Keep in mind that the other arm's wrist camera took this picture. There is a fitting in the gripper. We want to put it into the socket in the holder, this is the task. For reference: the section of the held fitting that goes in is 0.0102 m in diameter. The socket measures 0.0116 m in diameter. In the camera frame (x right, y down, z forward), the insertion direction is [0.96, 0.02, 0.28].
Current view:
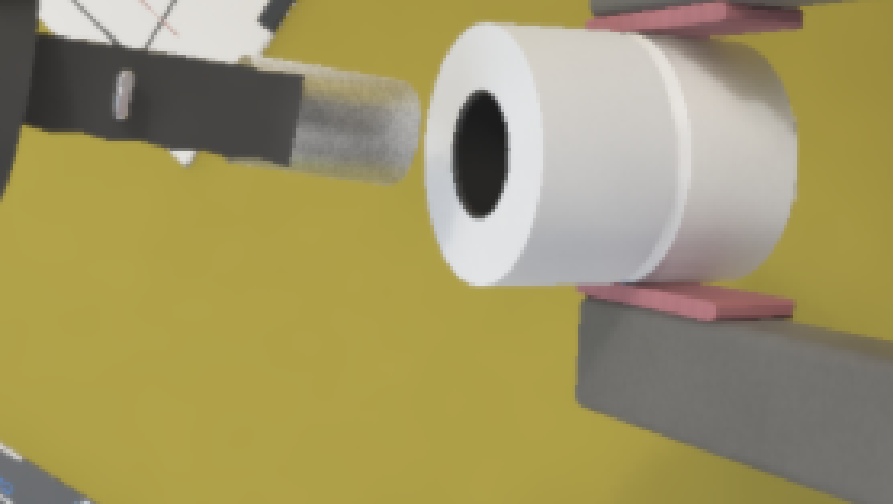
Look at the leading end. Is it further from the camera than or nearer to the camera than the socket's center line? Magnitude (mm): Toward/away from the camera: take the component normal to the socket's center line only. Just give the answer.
Further, 2.4 mm

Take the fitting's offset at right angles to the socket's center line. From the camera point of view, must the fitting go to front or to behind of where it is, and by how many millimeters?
To front, 2.4 mm

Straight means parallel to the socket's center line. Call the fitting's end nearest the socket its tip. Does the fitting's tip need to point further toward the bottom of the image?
No

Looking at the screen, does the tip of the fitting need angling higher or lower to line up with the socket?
Higher

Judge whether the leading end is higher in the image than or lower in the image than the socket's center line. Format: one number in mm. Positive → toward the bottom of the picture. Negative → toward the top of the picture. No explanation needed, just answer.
-1.7

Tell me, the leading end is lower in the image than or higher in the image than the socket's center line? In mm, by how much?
Higher, 1.7 mm

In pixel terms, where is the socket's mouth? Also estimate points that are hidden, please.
(479, 154)

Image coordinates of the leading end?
(398, 133)

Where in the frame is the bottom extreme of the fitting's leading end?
(391, 183)

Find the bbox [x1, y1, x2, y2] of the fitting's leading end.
[378, 84, 420, 184]

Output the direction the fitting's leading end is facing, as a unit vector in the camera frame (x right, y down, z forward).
[0.95, 0.14, 0.28]

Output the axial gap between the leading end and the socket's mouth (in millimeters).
7.5 mm

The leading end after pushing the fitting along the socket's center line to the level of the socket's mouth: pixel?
(468, 136)

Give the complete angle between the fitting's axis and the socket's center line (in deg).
7°
